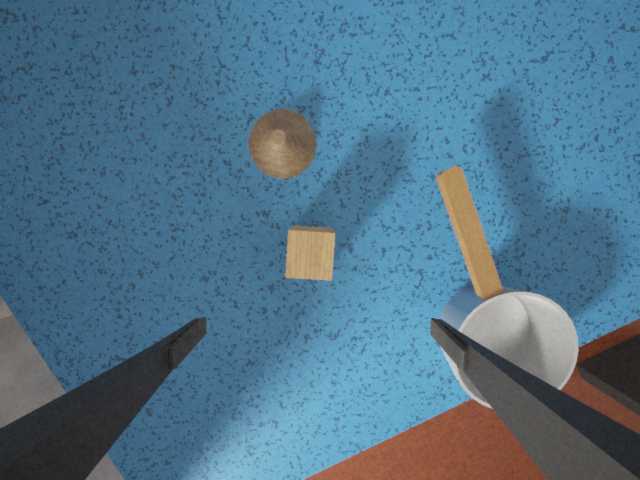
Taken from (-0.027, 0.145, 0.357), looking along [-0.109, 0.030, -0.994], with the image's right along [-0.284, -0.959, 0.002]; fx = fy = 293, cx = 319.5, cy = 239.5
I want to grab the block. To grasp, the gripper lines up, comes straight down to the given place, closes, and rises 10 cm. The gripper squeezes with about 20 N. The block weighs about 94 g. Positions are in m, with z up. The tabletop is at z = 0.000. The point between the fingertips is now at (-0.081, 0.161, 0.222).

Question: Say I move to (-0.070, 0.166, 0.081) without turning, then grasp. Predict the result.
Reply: The fingers miss it, and close on air.

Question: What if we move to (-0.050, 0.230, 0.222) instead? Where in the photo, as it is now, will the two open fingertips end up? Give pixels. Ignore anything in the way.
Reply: (48, 304) and (274, 305)

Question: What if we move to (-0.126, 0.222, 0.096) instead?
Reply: (212, 332) and (327, 333)

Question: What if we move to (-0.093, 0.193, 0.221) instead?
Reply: (152, 363) and (370, 364)

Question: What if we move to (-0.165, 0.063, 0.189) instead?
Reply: (423, 385) and (597, 386)

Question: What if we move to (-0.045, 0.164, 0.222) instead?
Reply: (174, 254) and (403, 256)

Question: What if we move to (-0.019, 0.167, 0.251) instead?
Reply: (103, 200) and (403, 202)

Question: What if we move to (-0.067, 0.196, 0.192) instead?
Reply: (161, 298) and (346, 299)

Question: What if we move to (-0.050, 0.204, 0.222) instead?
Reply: (98, 289) and (325, 290)
